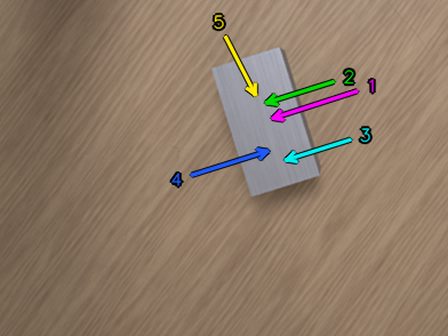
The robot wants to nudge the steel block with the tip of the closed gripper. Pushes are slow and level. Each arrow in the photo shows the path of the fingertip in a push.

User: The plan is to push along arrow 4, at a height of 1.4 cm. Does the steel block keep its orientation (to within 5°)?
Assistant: No.

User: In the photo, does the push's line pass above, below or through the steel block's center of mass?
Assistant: Below it
